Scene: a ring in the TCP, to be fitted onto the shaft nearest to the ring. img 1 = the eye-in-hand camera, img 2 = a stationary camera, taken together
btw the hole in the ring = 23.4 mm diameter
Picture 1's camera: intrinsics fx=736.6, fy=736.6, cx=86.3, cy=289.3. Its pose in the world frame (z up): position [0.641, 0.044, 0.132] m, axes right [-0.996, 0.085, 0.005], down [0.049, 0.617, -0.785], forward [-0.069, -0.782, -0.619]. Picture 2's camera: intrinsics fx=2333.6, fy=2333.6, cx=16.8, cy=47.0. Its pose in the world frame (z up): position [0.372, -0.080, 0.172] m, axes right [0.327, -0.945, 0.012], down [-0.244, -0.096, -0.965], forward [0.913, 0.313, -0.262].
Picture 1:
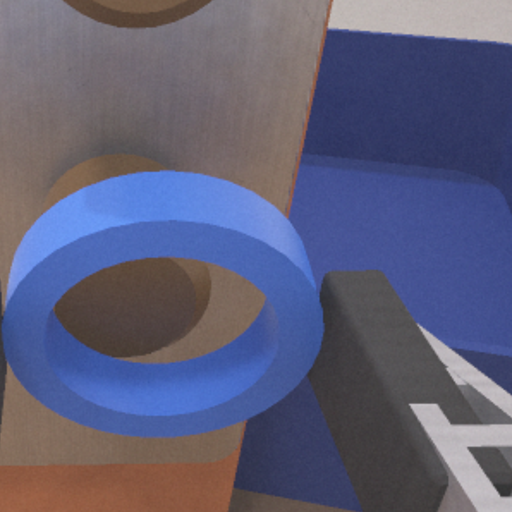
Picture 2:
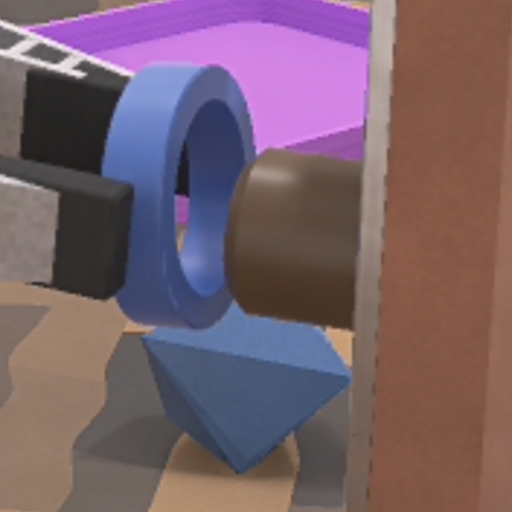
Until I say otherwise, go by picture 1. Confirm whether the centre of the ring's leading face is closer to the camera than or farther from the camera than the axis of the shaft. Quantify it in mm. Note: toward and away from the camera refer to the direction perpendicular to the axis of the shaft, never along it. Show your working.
Picture 1: leading end at (157, 292), shaft at (125, 306)
Picture 2: leading end at (211, 196), shaft at (243, 228)
Let g be the gap along the axis, d the offset away from picture 1's camera, and s the offset to the right in picture 1
s ≈ 3.7 mm
In picture 1 it looks -1.1 mm out along the axis: 0.64 g + 0.77 d - 0.03 s = -1.1
In picture 2 it looks 4.3 mm out along the axis: 0.96 g - 0.06 d + 0.26 s = 4.3
Solving: g = 3.2 mm, d = -4.0 mm
So: 4.0 mm closer

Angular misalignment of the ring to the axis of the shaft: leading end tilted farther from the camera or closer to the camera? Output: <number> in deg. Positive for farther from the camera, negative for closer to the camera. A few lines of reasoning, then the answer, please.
Leading end at (157, 292)
10 mm back along its center line: (161, 364)
If it were straight, that would be at (167, 357)
The difference has a component of 6.6 px farther from the camera
At about 7.45 px/mm, that's 6.6 / 7.45 = 0.9 mm
Its rear end leans asin(0.9 / 10) = 5° that way, so its leading end points closer to the camera
So: -5

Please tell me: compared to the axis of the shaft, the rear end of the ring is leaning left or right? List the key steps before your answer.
Leading end at (157, 292)
10 mm back along its center line: (161, 364)
If it were straight, that would be at (167, 357)
The difference has a component of 6.8 px left
At about 10.39 px/mm, that's 6.8 / 10.39 = 0.7 mm
Its rear end leans asin(0.7 / 10) = 4° that way, so its leading end points right
So: left
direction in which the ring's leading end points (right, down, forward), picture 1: [0.03, -0.69, 0.72]
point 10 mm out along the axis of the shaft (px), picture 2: (164, 216)
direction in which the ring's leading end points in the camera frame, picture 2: [0.90, 0.03, -0.44]
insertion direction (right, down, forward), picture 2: [0.92, 0.11, -0.37]
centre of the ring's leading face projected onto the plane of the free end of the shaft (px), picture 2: (237, 200)
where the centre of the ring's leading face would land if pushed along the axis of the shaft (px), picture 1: (154, 274)
